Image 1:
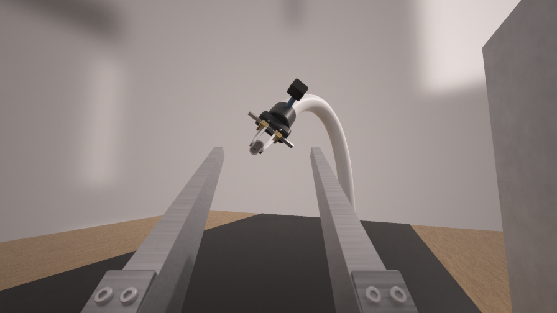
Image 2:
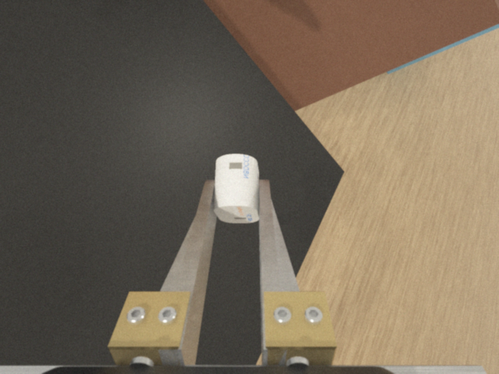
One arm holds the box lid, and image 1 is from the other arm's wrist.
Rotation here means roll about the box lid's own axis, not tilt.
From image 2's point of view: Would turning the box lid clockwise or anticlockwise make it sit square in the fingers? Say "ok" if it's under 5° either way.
ok
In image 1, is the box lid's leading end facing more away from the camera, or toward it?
Toward
